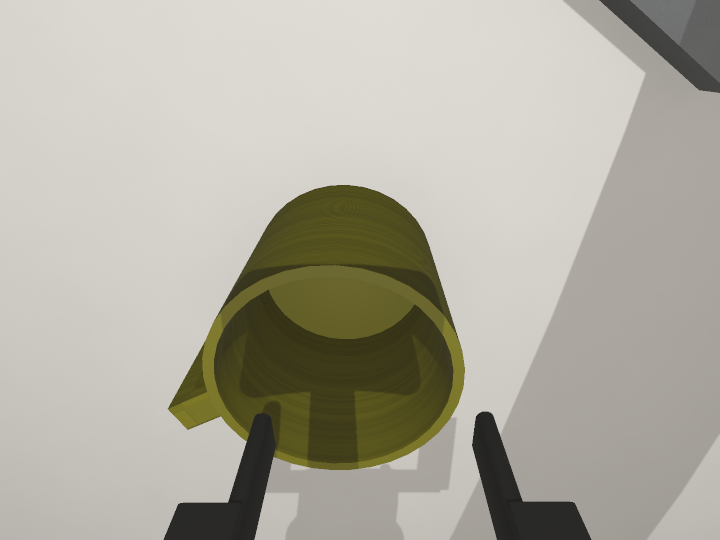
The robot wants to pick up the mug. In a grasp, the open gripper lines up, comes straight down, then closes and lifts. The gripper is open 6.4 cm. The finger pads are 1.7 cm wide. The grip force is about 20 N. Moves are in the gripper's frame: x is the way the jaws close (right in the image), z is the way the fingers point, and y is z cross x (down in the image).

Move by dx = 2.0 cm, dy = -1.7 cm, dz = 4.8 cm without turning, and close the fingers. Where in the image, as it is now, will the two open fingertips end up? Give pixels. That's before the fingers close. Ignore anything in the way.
(342, 305) and (502, 303)

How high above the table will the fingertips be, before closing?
3.2 cm

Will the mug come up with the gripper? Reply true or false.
true

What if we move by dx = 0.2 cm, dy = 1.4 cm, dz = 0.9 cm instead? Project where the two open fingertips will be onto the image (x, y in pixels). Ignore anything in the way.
(288, 438) and (468, 437)

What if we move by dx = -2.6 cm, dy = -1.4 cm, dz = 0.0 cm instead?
(186, 398) and (392, 396)

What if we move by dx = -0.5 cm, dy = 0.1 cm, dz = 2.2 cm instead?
(273, 385) and (447, 383)

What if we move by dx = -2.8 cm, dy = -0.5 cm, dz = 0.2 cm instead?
(189, 415) and (386, 413)

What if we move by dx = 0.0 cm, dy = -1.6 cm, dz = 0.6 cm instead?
(272, 379) and (473, 377)

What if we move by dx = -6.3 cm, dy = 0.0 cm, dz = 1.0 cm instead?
(100, 407) and (283, 406)

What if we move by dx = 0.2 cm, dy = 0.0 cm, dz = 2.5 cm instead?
(293, 376) and (464, 375)

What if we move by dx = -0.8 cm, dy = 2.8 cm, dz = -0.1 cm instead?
(258, 490) and (441, 489)
